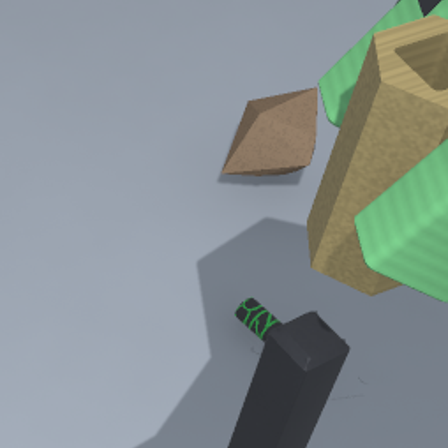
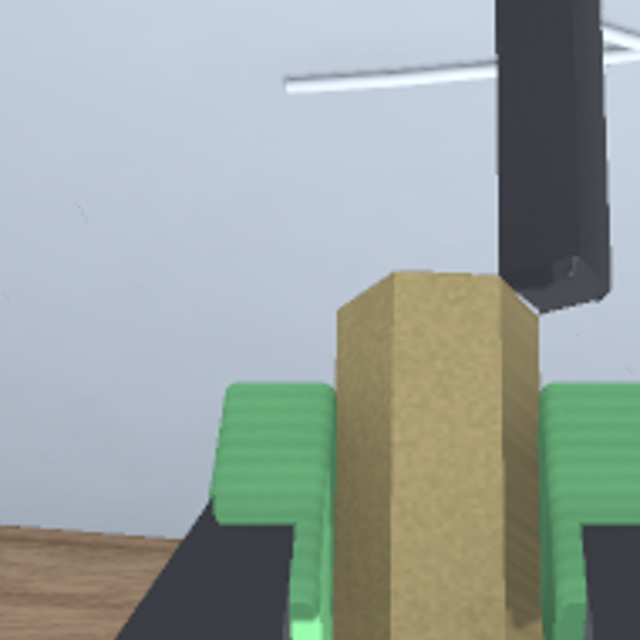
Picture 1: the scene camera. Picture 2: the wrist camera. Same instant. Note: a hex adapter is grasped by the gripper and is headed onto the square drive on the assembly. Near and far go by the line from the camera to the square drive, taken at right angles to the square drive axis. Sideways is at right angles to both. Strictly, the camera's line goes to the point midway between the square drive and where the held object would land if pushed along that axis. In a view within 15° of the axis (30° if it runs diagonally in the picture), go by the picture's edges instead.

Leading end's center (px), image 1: (364, 250)
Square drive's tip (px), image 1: (311, 334)
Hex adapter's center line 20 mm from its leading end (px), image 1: (403, 157)
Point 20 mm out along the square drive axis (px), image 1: (346, 247)
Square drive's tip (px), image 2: (556, 296)
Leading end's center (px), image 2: (438, 311)
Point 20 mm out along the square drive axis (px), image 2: (561, 470)
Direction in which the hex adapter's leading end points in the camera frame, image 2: [0.00, -0.95, 0.32]
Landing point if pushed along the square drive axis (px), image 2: (438, 257)
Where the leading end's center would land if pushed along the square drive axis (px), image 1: (353, 275)
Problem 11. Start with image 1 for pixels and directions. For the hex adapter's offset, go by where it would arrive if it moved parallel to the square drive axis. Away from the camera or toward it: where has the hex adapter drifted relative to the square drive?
Away from it
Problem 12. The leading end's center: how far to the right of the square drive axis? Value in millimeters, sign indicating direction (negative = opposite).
2.5
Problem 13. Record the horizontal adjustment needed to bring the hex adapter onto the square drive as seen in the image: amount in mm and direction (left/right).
2.5 mm left
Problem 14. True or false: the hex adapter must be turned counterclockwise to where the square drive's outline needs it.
True
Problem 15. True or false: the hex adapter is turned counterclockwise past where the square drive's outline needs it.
False
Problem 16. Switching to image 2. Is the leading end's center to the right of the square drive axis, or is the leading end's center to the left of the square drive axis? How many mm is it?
12.3 mm left
